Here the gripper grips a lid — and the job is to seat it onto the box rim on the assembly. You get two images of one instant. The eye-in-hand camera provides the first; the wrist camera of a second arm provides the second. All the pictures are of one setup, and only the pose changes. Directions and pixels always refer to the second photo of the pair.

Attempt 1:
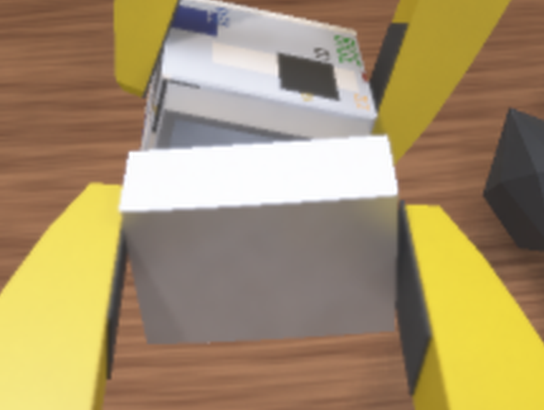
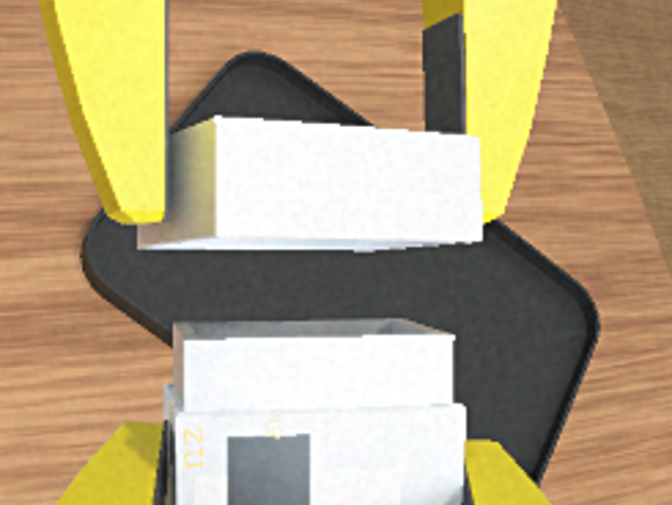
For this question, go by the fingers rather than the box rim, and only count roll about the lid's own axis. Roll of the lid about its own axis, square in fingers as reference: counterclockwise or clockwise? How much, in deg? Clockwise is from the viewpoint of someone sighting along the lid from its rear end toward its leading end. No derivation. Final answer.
counterclockwise, 10°
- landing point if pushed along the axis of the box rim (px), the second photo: (306, 331)
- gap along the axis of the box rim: 14 mm

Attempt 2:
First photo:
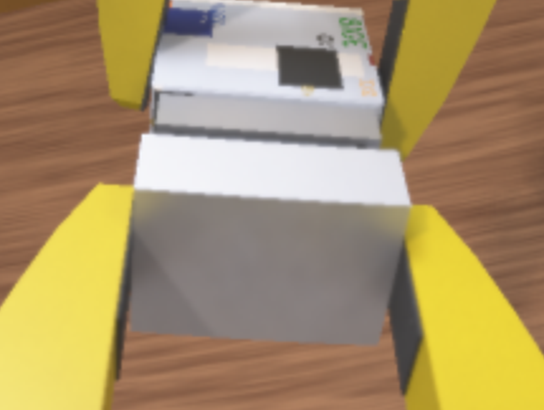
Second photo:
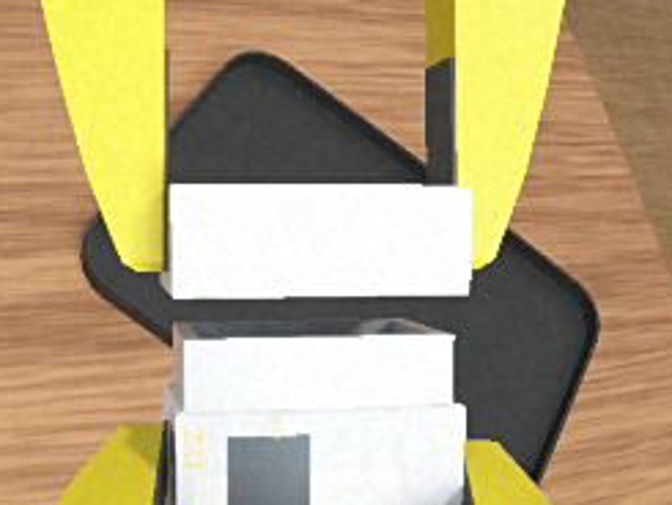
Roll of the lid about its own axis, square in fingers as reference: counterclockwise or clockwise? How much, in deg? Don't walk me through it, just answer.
0°
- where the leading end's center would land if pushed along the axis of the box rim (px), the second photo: (305, 328)
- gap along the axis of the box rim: 7 mm

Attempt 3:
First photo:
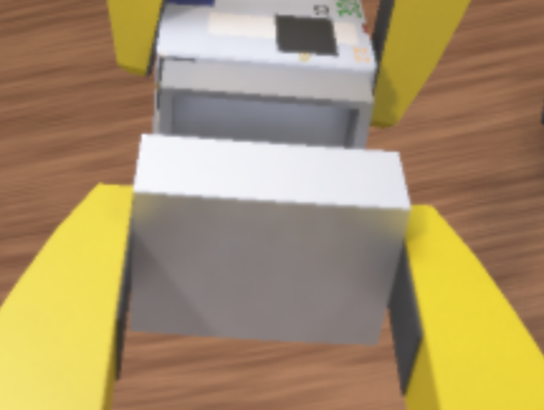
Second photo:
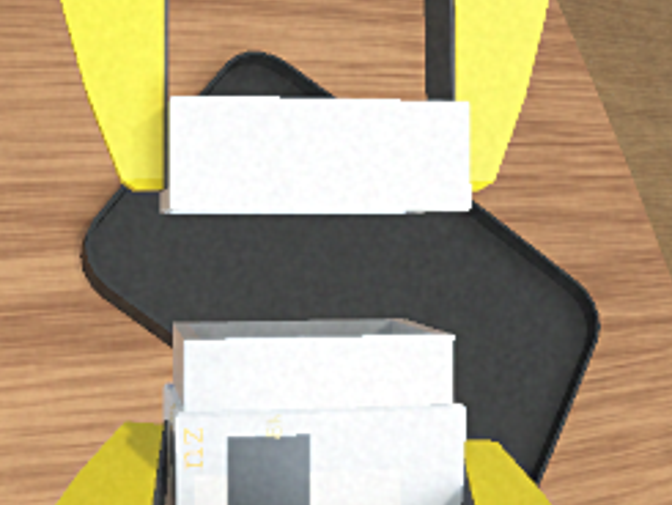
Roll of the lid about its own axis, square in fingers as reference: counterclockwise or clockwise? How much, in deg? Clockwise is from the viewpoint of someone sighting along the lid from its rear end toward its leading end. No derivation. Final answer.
0°
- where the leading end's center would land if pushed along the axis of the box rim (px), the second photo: (304, 328)
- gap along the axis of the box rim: 20 mm

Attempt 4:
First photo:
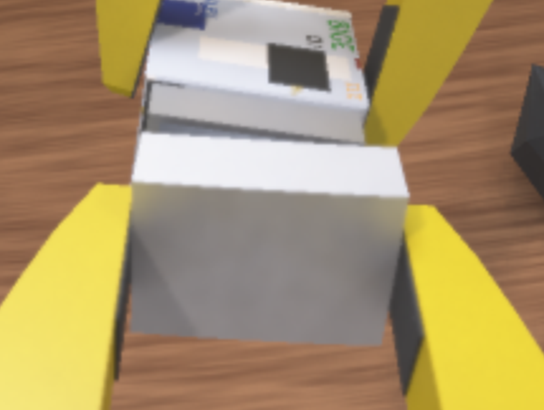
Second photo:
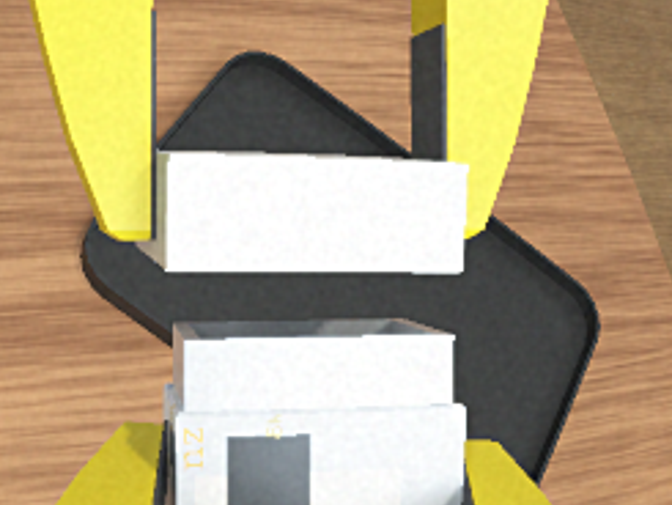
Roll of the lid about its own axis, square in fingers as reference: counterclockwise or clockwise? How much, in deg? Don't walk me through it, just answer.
counterclockwise, 1°
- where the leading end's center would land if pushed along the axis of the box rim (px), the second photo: (290, 330)
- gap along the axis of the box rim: 12 mm

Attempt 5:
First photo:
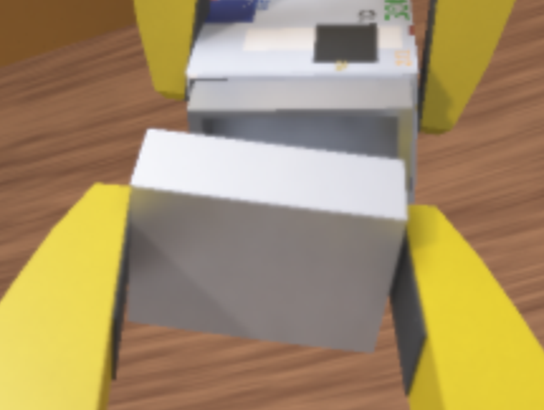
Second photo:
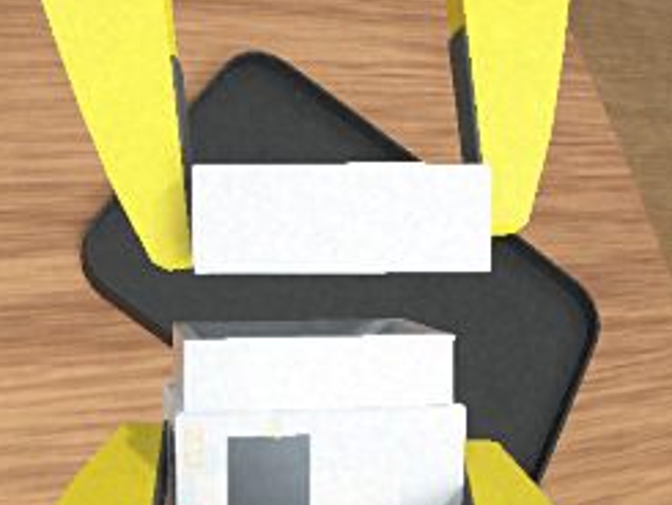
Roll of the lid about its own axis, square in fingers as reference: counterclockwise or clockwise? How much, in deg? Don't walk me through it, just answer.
0°
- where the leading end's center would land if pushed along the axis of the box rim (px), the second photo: (337, 326)
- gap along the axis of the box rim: 9 mm

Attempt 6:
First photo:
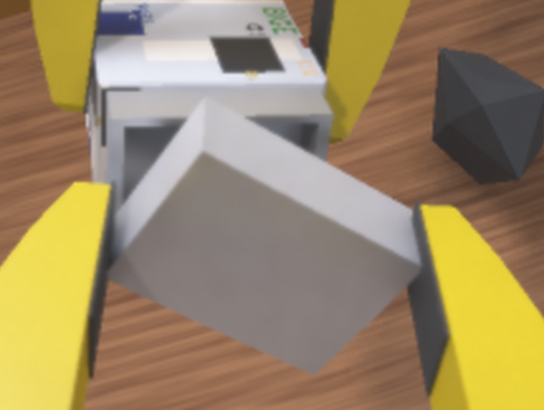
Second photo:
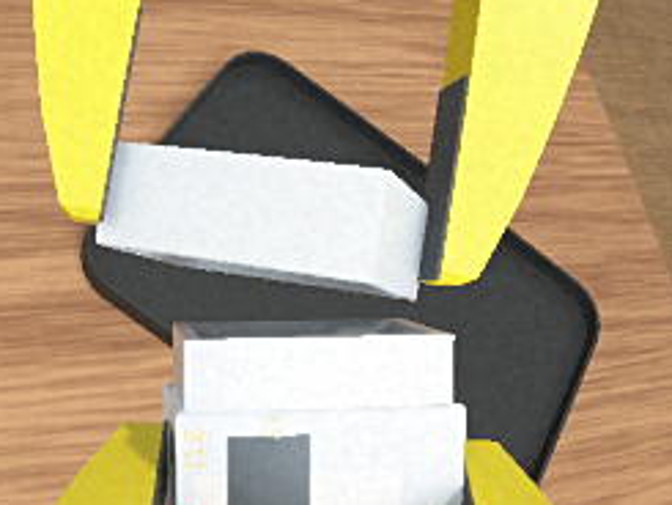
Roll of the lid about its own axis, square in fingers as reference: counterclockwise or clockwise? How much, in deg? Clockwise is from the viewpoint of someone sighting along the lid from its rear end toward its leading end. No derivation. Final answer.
clockwise, 28°
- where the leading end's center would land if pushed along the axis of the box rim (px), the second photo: (262, 328)
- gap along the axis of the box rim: 9 mm
